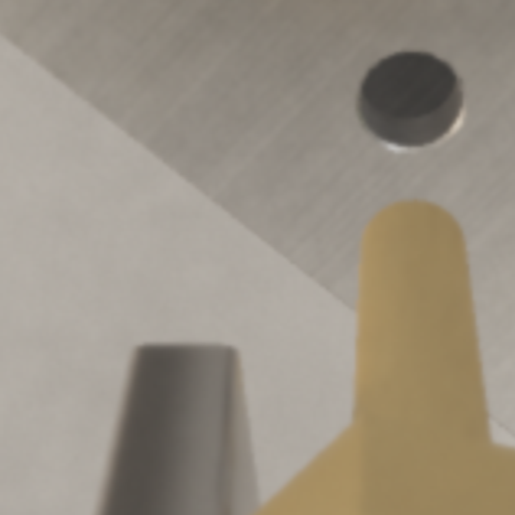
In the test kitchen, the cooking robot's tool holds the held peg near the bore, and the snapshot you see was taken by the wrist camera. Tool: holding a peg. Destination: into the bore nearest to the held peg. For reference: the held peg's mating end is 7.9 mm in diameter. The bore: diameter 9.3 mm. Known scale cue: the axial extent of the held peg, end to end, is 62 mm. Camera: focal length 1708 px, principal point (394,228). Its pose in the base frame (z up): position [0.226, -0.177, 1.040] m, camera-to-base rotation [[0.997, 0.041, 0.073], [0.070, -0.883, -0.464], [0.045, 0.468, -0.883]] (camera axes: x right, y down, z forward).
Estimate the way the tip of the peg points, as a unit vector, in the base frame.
[0.05, -0.16, -0.99]
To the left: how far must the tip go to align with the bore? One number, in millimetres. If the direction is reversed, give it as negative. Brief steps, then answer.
Tip at (413,250), bore at (411,102)
Gap along the axis ≈ 27.5 mm
Pushed straight in, it lands at (396,101)
Its miss has a component of 15.0 px to the left
Scale that way ≈ 11.25 px/mm
Offset = 15.0 / 11.25 = 1.3 mm
Final answer: -1.3
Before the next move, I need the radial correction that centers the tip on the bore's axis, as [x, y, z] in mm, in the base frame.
[1.4, 0.0, 0.0]
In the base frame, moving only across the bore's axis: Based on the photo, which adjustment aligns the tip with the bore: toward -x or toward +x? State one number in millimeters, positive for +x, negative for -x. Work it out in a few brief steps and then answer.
Move to the right ≈ 1.3 mm, along [0.98, 0.19, 0.00]
Move away from the viewer ≈ 0.2 mm, along [0.19, -0.98, 0.00]
x: 1.3 × 0.98 + 0.2 × 0.19 = 1.3 mm
Final answer: 1.3
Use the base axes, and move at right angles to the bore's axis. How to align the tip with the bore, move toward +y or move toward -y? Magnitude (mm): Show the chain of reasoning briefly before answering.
Move to the right ≈ 1.3 mm, along [0.98, 0.19, 0.00]
Move away from the viewer ≈ 0.2 mm, along [0.19, -0.98, 0.00]
y: 1.3 × 0.19 + 0.2 × -0.98 = 0.1 mm
Final answer: 0.1 mm +y
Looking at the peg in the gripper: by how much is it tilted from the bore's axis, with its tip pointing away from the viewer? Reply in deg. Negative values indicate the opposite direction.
9
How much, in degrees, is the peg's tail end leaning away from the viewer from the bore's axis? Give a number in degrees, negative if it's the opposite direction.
-9
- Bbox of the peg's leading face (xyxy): [360, 199, 465, 299]
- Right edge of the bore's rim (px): (462,95)
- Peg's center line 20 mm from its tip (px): (417,354)
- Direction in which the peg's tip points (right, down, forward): [0.00, -0.32, 0.95]
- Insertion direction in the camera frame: [-0.04, -0.47, 0.88]
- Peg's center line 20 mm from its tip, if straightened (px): (430,399)
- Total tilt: 9°
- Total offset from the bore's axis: 1.4 mm
